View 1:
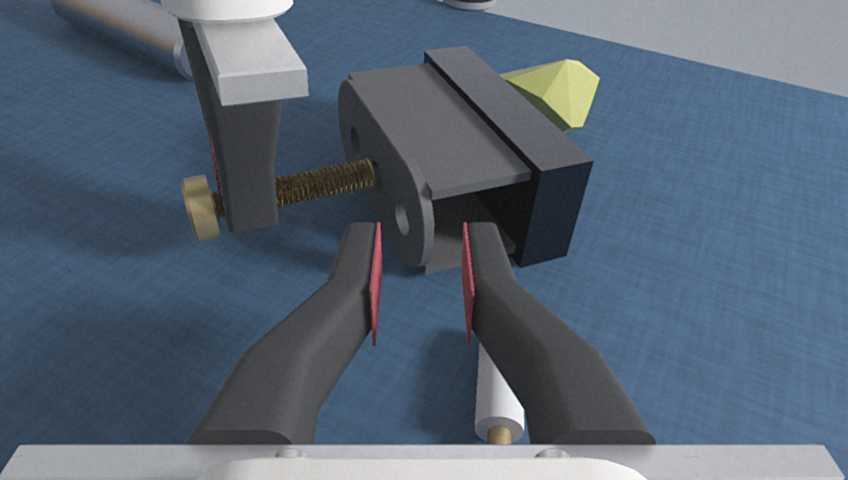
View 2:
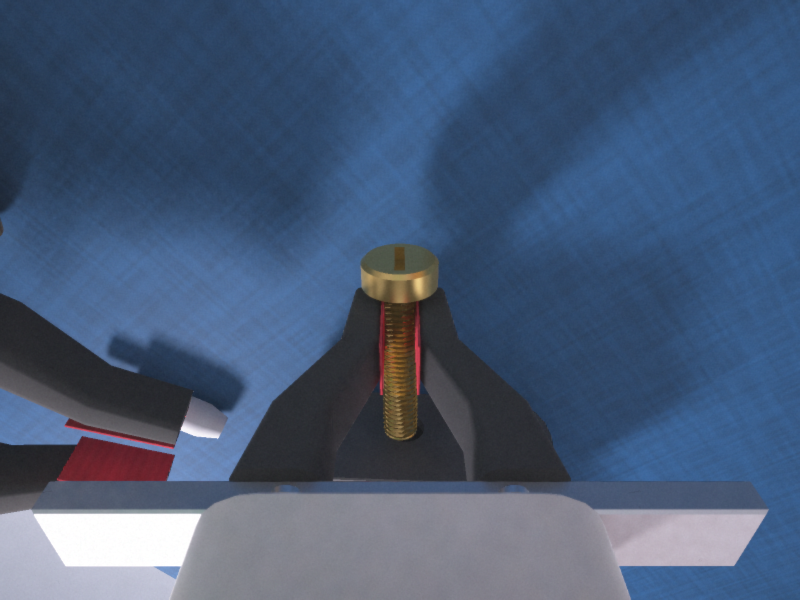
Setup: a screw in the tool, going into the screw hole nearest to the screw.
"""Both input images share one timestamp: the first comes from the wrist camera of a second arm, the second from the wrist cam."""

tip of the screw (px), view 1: (370, 172)
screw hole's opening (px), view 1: (376, 177)
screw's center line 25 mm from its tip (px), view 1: (293, 189)
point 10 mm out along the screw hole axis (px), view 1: (347, 182)
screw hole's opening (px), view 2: (405, 427)
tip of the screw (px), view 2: (400, 429)
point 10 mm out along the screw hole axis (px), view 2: (405, 403)
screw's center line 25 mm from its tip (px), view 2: (400, 361)
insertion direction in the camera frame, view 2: [0.00, 0.85, 0.53]
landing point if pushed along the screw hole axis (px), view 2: (400, 435)
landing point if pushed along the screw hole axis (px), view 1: (378, 171)
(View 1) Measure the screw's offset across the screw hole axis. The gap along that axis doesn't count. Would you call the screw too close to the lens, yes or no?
Yes
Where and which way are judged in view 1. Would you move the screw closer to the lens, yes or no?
No
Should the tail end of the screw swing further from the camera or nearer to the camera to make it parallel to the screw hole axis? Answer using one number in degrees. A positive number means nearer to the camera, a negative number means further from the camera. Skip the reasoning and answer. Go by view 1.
1
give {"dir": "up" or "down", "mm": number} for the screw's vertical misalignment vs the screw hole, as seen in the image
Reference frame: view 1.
{"dir": "up", "mm": 1.7}
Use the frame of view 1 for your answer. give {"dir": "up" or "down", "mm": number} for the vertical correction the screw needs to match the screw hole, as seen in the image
{"dir": "down", "mm": 1.7}
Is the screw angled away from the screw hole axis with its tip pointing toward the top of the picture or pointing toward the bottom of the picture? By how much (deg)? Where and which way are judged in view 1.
1° up
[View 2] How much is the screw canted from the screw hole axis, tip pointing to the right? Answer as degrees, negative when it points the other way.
0
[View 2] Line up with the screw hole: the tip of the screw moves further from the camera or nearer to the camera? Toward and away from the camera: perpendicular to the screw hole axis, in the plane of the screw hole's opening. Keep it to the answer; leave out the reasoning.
further
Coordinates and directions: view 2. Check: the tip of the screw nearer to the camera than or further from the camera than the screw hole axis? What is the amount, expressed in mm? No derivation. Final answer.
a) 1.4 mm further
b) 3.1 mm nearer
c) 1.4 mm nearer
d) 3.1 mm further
b
